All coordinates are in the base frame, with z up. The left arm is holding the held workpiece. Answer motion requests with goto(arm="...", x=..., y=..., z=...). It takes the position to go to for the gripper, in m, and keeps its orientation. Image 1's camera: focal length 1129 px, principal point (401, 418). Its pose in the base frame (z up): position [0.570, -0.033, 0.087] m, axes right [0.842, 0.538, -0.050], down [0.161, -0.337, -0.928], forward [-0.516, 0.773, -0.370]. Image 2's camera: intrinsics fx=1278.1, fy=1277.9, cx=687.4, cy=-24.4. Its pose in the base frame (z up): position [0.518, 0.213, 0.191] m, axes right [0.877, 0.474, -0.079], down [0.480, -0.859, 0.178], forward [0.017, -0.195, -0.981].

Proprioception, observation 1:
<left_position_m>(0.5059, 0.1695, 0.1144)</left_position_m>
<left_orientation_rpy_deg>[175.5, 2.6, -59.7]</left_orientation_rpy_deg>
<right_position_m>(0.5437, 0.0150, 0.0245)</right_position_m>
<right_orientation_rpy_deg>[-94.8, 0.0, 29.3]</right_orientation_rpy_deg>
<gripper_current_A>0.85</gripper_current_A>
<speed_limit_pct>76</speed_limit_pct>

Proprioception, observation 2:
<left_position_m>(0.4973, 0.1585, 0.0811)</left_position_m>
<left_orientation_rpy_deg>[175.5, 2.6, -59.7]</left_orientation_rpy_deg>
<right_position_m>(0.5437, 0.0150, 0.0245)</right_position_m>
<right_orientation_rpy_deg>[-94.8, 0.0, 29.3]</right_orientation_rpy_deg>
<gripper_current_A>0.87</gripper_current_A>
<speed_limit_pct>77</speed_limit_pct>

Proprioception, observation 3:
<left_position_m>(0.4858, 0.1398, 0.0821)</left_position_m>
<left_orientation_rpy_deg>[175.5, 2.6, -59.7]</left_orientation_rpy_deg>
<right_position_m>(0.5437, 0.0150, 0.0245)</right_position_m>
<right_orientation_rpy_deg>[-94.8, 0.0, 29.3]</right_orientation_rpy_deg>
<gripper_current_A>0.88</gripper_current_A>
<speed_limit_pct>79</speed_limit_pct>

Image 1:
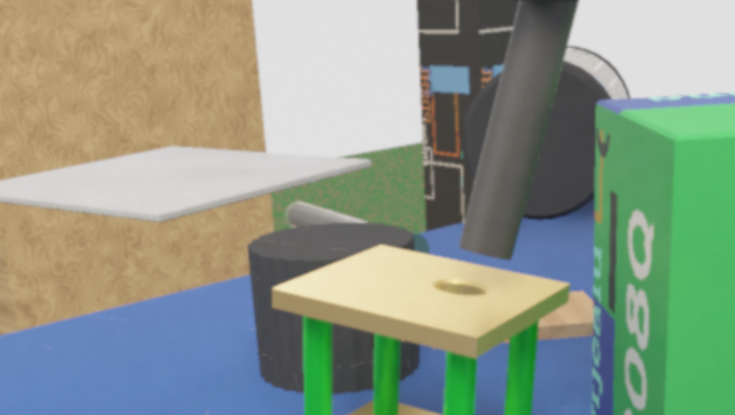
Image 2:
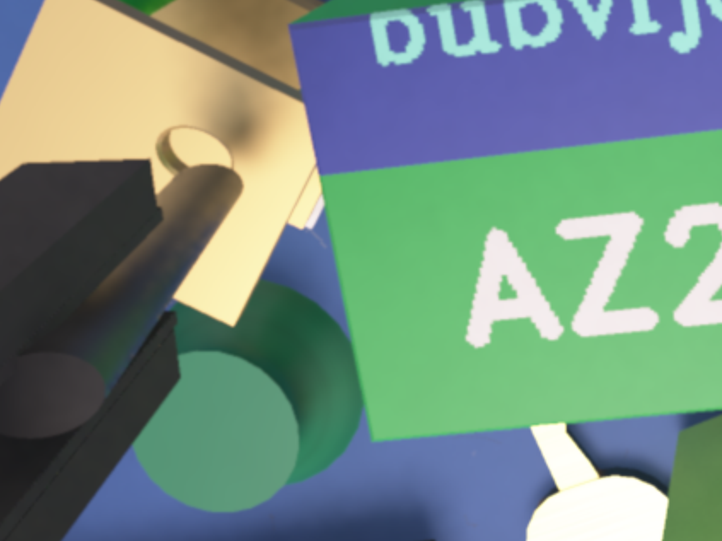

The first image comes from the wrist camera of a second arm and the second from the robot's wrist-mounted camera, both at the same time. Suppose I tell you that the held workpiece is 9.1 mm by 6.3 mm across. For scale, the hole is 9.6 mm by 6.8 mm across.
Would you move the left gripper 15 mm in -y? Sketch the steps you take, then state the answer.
Now at (0.4858, 0.1398, 0.0821)
Move by (0.0000, -0.0150, 0.0000)
x: 0.4858 + 0.0000 = 0.4858
y: 0.1398 - 0.0150 = 0.1248
z: 0.0821 + 0.0000 = 0.0821
Answer: goto(arm="left", x=0.4858, y=0.1248, z=0.0821)
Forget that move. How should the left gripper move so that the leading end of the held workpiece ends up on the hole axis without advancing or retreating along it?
goto(arm="left", x=0.4817, y=0.1395, z=0.0825)
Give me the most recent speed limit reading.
79%
